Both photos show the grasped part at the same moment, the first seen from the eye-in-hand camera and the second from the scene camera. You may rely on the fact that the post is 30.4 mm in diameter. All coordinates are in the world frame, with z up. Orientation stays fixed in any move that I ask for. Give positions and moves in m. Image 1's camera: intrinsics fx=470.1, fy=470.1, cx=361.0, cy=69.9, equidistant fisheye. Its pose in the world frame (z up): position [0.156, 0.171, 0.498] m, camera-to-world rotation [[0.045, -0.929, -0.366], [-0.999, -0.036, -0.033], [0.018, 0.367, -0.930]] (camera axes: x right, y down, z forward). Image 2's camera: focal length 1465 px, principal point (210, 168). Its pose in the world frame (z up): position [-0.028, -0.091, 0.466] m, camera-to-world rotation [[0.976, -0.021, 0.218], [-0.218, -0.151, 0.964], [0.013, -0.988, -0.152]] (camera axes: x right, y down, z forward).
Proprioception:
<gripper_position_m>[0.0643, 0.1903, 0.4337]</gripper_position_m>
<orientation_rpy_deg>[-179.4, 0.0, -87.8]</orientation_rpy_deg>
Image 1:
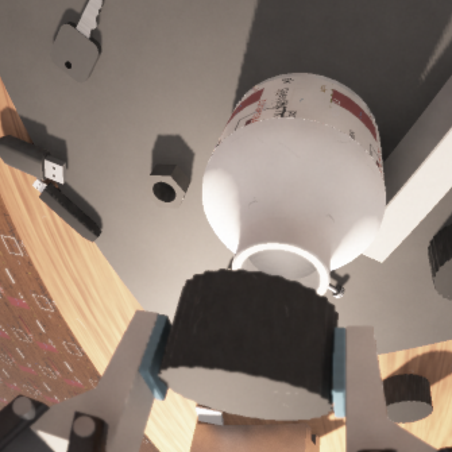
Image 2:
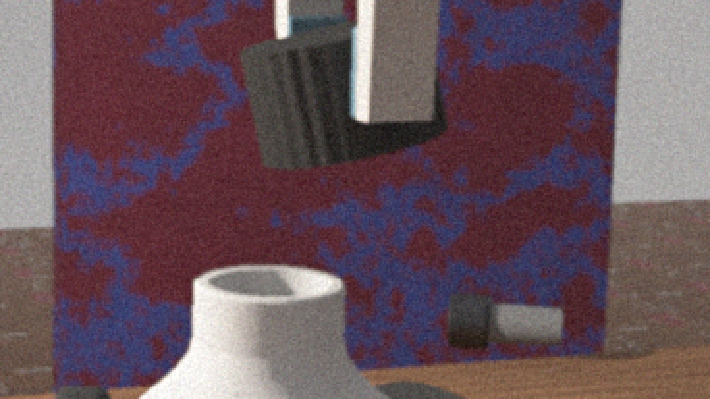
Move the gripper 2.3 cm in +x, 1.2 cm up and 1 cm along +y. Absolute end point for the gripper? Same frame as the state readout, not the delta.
[0.0873, 0.2003, 0.4457]
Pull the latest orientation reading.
[-179.4, 0.0, -87.8]
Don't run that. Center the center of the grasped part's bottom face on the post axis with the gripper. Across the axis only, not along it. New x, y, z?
[0.0468, 0.1895, 0.4337]
